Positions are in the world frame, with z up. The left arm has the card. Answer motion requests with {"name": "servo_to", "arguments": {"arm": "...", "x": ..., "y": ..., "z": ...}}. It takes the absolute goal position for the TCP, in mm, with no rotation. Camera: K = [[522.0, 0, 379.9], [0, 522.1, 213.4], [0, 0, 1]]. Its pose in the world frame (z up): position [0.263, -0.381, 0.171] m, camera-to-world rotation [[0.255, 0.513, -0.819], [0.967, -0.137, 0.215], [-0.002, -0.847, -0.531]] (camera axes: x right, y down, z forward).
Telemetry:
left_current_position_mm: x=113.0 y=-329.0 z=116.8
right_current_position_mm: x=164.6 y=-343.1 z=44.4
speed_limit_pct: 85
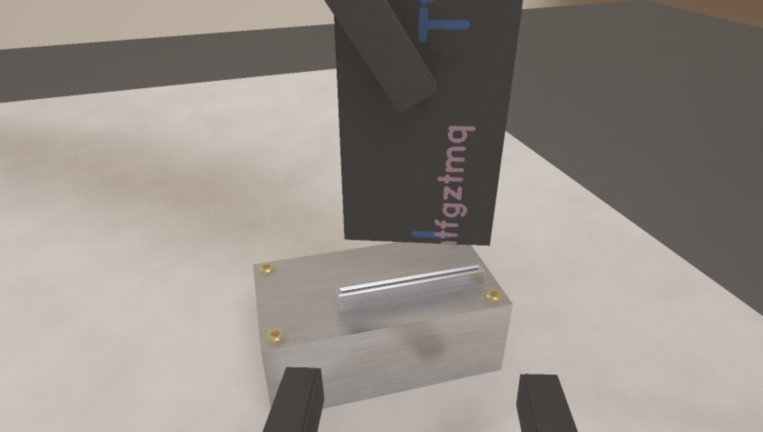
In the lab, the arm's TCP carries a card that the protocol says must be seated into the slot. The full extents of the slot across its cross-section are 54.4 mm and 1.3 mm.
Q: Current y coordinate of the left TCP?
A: -329.0 mm
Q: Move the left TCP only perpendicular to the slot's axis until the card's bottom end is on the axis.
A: {"name": "servo_to", "arguments": {"arm": "left", "x": 116.2, "y": -331.1, "z": 116.8}}
